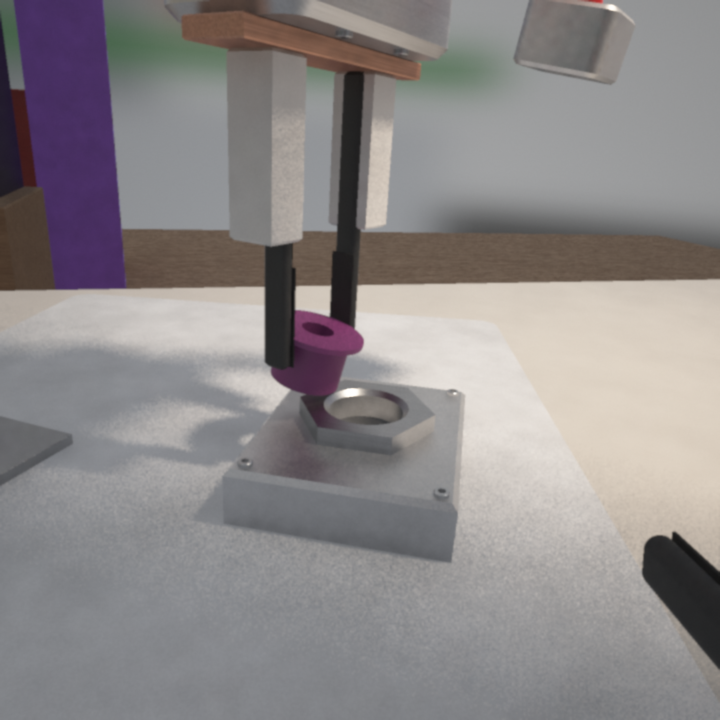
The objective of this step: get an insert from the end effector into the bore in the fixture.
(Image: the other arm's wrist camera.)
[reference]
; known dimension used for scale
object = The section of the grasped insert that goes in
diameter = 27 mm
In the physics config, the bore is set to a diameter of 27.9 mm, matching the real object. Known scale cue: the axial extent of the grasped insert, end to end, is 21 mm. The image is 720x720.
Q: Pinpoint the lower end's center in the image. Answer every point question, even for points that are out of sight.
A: [304, 378]

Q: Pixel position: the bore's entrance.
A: [366, 405]

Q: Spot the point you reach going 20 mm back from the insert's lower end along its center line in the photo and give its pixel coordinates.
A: [317, 331]

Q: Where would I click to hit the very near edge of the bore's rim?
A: [367, 422]

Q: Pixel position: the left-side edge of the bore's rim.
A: [329, 404]

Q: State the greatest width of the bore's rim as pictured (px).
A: 74 px

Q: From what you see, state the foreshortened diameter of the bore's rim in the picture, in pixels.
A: 31 px

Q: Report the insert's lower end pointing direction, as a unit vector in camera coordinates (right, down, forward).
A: [-0.28, 0.89, 0.37]

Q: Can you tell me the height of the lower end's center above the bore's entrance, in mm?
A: 5 mm

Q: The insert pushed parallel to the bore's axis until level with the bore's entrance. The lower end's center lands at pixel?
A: [304, 389]

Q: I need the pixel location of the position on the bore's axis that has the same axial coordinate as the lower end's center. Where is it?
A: [367, 393]

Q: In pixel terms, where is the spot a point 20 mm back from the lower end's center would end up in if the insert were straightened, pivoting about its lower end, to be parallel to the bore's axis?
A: [305, 329]

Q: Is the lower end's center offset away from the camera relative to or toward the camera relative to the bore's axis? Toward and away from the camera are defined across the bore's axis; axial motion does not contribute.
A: away

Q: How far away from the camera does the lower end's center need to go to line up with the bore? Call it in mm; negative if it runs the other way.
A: -12

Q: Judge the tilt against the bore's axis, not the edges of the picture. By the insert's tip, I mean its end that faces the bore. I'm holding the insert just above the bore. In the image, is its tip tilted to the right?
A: No

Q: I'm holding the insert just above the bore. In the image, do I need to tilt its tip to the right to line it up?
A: Yes

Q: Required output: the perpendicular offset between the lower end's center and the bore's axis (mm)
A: 27 mm
